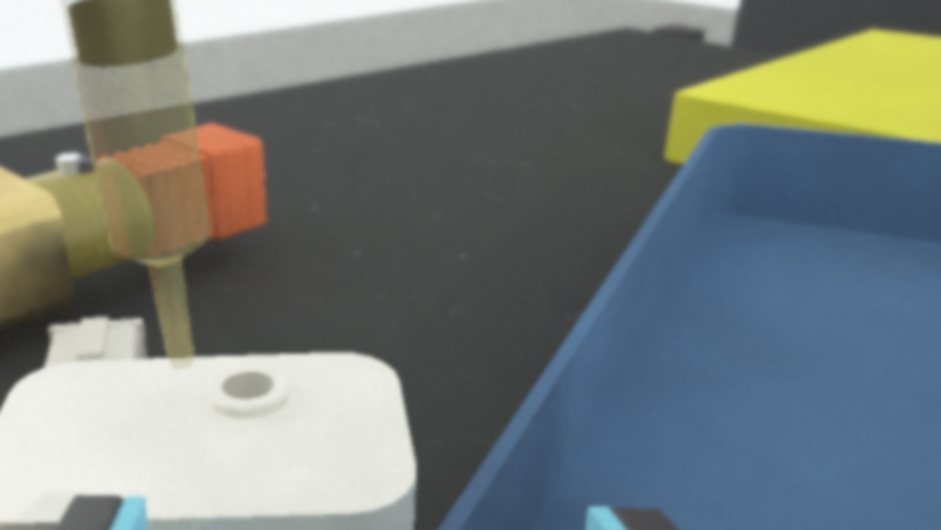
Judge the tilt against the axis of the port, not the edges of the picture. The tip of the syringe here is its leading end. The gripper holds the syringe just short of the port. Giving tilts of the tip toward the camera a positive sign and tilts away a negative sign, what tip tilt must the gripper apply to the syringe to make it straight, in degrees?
+2°

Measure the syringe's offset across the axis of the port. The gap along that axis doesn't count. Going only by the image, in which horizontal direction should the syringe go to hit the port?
Rightward

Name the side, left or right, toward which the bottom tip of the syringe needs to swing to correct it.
left

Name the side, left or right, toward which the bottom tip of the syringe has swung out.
right
